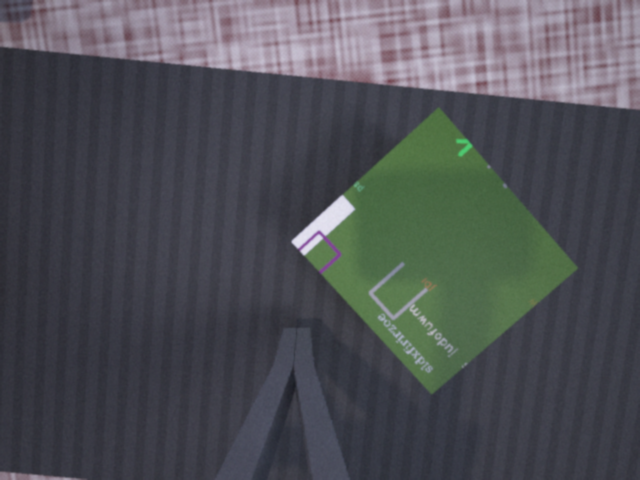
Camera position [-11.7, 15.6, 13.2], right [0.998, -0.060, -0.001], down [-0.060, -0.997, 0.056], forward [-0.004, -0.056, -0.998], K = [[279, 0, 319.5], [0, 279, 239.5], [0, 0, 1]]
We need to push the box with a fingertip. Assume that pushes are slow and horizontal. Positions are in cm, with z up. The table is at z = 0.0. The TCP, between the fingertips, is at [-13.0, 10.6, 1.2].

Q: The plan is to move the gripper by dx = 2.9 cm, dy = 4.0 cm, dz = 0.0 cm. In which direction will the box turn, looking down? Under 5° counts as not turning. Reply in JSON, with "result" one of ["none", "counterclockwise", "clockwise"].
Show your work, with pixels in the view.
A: The push goes from [297, 340] to [358, 246].
In the view, it goes mostly up.
The center of mass is at [414, 249]. Projected to the push's height, it's at [408, 247].
The push's line passes left of the center of mass.
Pushing up, left of the center of mass, turns it clockwise.
Answer: {"result": "clockwise"}

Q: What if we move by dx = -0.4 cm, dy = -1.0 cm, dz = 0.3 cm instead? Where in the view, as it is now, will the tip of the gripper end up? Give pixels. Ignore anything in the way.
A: [290, 367]

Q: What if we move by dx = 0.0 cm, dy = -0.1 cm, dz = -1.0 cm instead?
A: [298, 333]
